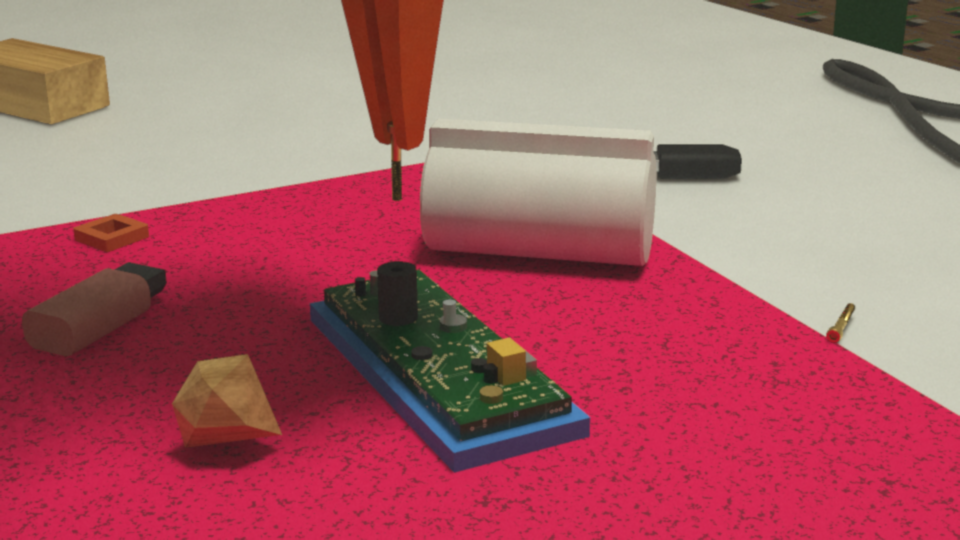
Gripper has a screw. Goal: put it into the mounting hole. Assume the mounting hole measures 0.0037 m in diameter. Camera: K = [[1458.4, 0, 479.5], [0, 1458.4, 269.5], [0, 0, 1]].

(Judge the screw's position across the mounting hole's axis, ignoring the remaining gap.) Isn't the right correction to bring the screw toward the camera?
Yes
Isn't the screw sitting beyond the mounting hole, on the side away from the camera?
Yes
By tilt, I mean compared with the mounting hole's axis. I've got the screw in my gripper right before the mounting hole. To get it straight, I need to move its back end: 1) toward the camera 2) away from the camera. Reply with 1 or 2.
2
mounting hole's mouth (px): [396, 268]
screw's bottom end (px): [397, 199]
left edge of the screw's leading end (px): [391, 199]
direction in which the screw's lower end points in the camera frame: [-0.01, 0.89, 0.45]
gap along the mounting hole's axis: 20.5 mm
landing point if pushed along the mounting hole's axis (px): [399, 266]
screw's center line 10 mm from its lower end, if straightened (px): [396, 165]
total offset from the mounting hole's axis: 1.6 mm
